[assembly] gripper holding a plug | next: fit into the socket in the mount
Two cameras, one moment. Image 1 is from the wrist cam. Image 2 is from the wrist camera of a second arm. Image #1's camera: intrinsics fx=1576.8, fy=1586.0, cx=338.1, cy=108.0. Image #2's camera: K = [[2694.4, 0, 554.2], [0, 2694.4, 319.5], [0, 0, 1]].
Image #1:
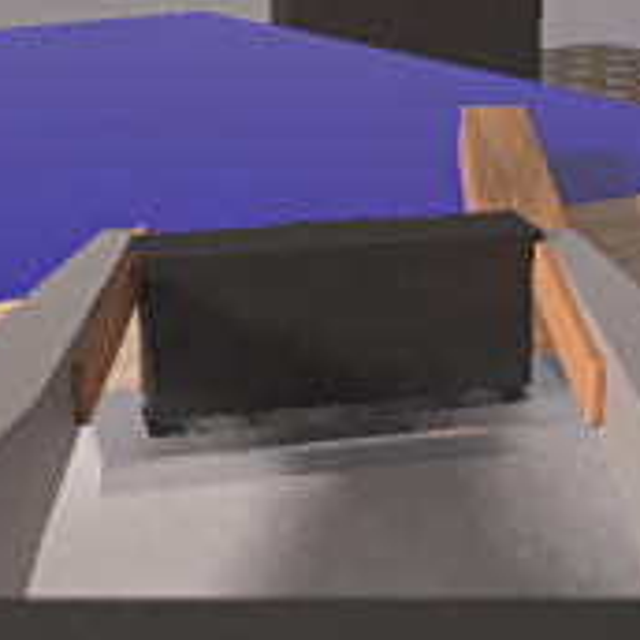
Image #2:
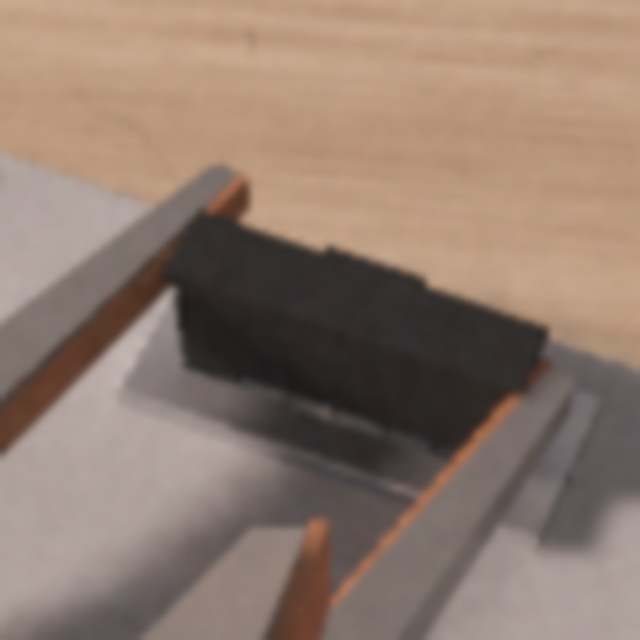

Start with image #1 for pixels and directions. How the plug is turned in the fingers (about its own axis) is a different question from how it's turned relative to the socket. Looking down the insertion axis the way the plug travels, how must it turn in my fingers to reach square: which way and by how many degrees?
Clockwise, 14.2 degrees
